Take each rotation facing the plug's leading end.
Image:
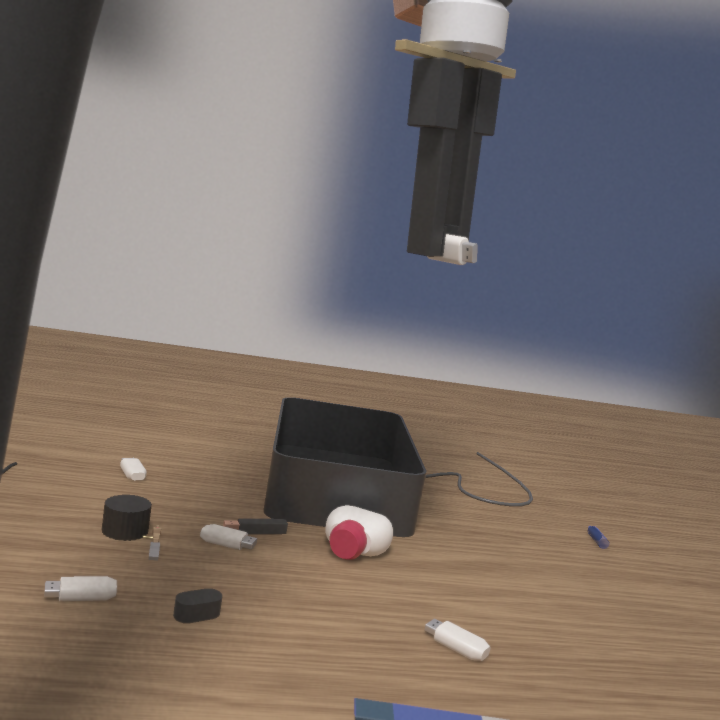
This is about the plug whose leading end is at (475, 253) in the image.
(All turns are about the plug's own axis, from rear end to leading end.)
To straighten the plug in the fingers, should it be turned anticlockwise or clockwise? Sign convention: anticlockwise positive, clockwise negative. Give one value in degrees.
-11
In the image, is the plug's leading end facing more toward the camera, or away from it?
toward
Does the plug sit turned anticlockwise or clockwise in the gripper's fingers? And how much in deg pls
11° anticlockwise
